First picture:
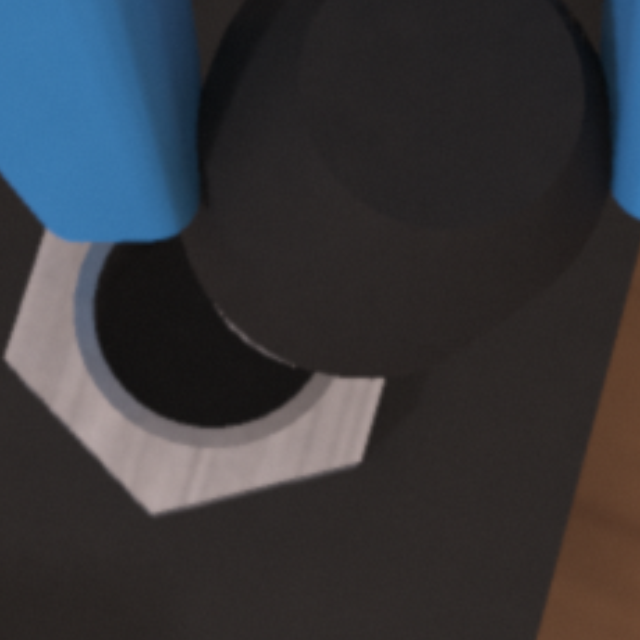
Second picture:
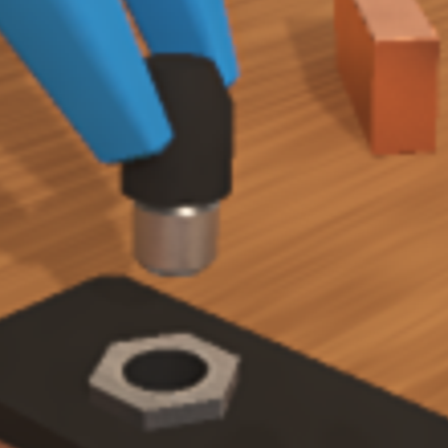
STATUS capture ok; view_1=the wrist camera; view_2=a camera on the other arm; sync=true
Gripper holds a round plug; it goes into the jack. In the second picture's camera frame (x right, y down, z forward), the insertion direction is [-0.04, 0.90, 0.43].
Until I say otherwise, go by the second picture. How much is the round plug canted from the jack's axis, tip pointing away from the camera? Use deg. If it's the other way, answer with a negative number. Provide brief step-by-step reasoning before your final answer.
Tip at (175, 266)
30 mm back along its center line: (177, 96)
If it were straight, that would be at (173, 100)
The difference has a component of 5.0 px further from the camera
At about 2.03 px/mm, that's 5.0 / 2.03 = 2.5 mm
Its rear end leans asin(2.5 / 30) = 5° that way, so its tip points nearer to the camera
Final answer: -5
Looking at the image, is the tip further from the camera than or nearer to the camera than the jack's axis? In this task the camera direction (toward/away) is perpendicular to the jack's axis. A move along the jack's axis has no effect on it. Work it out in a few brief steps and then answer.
Tip at (175, 266), jack at (165, 369)
Gap along the axis ≈ 17.1 mm
Pushed straight in, it lands at (175, 353)
Its miss has a component of 16.4 px further from the camera
Scale that way ≈ 2.89 px/mm
Offset = 16.4 / 2.89 = 5.7 mm
Final answer: Further
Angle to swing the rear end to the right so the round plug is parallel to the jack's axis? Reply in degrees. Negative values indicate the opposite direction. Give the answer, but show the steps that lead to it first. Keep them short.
Tip at (175, 266)
30 mm back along its center line: (177, 96)
If it were straight, that would be at (173, 100)
The difference has a component of 4.2 px to the right
At about 6.17 px/mm, that's 4.2 / 6.17 = 0.7 mm
Its rear end leans asin(0.7 / 30) = 1° that way, so its tip points to the left
Final answer: -1
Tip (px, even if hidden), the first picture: (322, 246)
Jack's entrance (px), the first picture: (214, 308)
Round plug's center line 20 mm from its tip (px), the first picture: (380, 169)
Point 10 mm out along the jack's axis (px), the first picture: (216, 284)
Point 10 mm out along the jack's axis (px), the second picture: (164, 318)
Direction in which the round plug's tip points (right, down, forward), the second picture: [-0.05, 0.94, 0.35]
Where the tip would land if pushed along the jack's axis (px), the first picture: (306, 291)
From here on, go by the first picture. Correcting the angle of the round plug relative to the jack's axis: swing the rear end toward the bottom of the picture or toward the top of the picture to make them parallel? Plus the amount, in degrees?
1° down
